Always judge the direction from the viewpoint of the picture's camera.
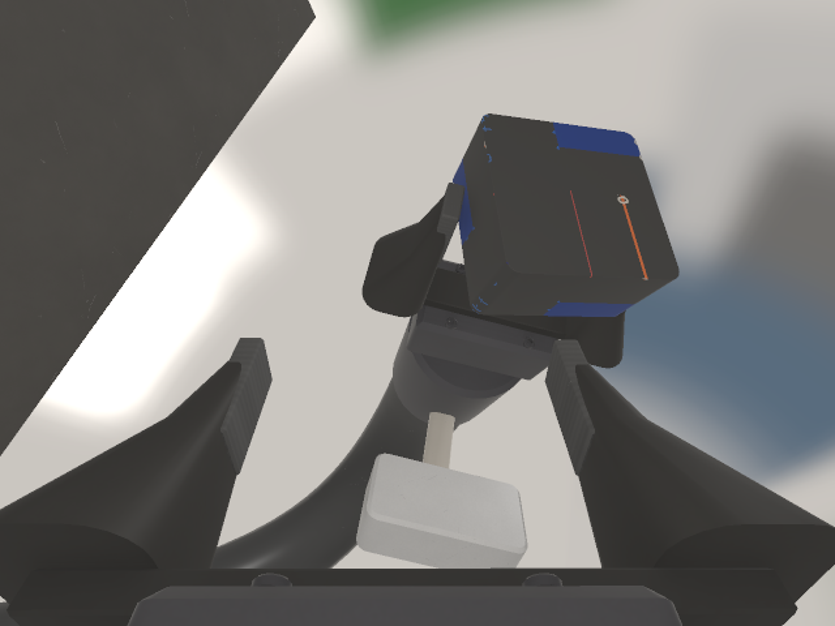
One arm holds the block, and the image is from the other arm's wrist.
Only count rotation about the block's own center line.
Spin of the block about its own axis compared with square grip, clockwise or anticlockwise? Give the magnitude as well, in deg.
16 degrees anticlockwise

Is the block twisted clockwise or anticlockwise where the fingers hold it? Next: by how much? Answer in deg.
16 degrees anticlockwise
